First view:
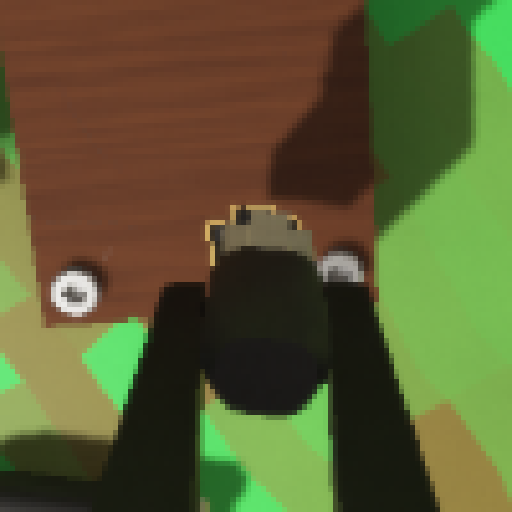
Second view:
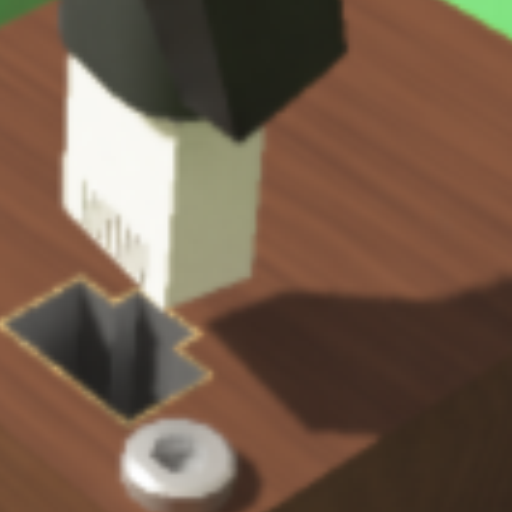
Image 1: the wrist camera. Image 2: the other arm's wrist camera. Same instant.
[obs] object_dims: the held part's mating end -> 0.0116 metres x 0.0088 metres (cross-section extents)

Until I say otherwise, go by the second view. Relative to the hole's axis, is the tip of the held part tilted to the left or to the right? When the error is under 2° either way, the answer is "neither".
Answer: neither
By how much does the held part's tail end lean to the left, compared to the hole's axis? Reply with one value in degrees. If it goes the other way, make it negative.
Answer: 0
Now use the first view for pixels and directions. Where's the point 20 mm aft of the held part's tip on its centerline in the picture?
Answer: [265, 305]
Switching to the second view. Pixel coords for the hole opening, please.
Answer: [103, 349]
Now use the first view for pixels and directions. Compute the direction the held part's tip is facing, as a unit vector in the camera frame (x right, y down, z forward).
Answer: [0.00, -0.38, 0.93]
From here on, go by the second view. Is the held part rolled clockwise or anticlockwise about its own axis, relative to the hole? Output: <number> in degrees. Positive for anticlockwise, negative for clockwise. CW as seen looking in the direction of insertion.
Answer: -10
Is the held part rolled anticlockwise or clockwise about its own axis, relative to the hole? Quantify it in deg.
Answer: 10° clockwise
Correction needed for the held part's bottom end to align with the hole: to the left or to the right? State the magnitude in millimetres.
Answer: 3.0 mm left
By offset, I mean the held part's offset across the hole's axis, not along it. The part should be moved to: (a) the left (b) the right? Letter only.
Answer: a
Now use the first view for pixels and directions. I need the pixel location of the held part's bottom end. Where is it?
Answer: [265, 250]
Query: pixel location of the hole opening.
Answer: [254, 246]
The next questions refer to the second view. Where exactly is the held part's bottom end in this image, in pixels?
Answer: [155, 243]
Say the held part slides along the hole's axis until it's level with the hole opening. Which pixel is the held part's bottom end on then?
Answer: [149, 347]
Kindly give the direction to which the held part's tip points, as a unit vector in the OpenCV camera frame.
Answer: [0.03, 0.83, 0.56]
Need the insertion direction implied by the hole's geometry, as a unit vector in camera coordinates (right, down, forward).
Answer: [0.03, 0.83, 0.56]
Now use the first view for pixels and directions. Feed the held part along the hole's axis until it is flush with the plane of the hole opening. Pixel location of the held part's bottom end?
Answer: [265, 229]
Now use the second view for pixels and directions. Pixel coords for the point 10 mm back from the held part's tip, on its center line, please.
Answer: [163, 119]
